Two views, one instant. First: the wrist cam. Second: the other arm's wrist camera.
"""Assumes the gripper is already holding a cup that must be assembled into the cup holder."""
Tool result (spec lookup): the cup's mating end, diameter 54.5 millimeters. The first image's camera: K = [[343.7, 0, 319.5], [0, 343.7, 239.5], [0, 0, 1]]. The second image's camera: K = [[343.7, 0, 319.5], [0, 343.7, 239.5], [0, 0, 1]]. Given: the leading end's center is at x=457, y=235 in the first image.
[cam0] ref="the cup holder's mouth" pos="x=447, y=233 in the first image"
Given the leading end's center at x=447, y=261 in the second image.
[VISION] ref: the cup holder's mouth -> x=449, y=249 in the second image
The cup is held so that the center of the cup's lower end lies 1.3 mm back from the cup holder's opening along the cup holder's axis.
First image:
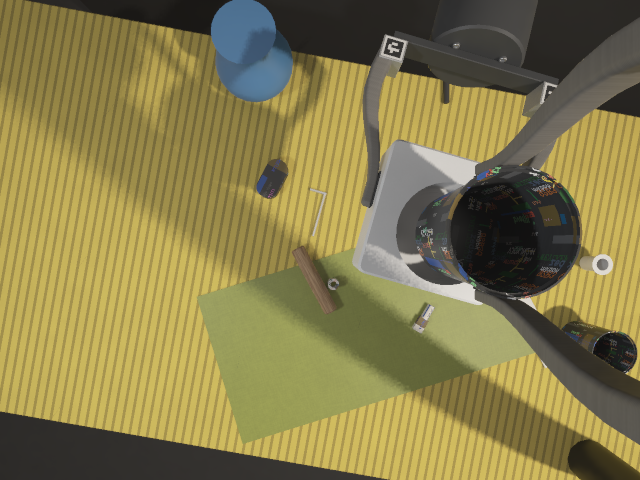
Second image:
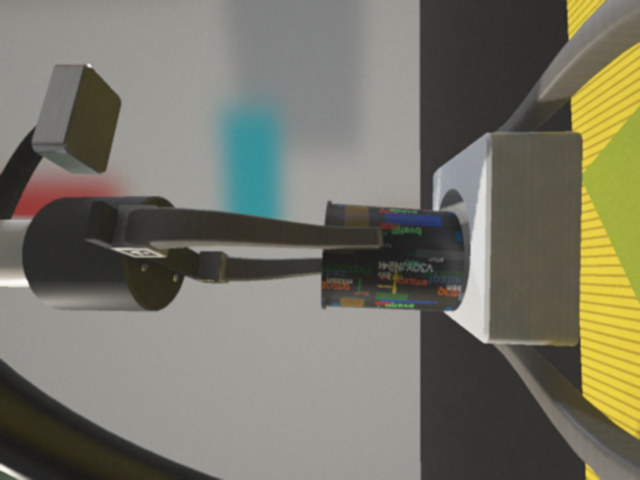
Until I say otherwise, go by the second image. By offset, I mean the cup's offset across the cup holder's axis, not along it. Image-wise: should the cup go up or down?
Up
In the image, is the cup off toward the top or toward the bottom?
Bottom
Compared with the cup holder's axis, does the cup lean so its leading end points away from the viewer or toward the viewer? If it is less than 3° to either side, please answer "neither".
neither
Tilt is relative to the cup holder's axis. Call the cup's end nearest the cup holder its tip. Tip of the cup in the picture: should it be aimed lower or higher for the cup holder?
higher
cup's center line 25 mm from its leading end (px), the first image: x=474, y=234
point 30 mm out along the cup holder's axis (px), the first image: x=468, y=233
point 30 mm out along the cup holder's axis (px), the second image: x=394, y=249
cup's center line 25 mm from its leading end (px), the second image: x=401, y=258
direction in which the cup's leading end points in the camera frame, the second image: [1.00, 0.05, -0.07]
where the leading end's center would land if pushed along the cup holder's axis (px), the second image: x=449, y=261
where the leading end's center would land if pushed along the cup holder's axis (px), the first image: x=456, y=235
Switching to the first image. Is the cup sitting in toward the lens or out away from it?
out
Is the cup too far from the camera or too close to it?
Too far from the camera, by 6.1 mm.
